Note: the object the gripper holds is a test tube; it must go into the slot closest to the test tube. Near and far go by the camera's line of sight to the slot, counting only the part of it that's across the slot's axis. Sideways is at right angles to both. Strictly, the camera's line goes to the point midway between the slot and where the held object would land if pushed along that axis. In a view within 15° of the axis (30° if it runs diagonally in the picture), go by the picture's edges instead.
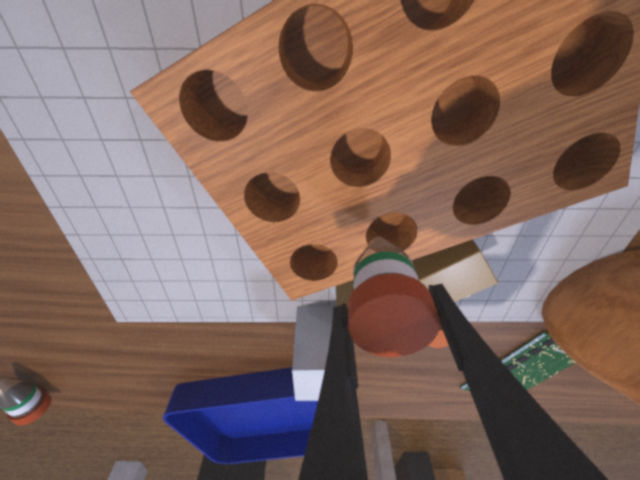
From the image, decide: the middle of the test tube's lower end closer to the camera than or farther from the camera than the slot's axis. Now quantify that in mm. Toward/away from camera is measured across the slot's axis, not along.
closer, 6.5 mm

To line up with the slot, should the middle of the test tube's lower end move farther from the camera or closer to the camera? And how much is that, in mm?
farther, 6.5 mm

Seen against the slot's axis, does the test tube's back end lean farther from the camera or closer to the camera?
closer

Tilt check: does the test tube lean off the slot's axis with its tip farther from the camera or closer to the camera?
farther
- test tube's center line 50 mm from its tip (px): (392, 321)
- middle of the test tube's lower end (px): (377, 242)

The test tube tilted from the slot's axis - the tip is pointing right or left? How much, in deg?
right, 2 deg

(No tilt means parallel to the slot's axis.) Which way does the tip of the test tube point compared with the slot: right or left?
Right
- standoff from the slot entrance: 11.1 mm
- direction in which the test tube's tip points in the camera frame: [0.06, -0.53, 0.84]
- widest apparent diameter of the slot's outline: 53 px
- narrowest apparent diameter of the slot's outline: 41 px
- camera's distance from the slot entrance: 16.0 cm
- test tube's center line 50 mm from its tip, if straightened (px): (400, 328)
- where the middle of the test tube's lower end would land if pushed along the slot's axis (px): (374, 229)
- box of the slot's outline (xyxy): [365, 212, 417, 254]
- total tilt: 6 deg
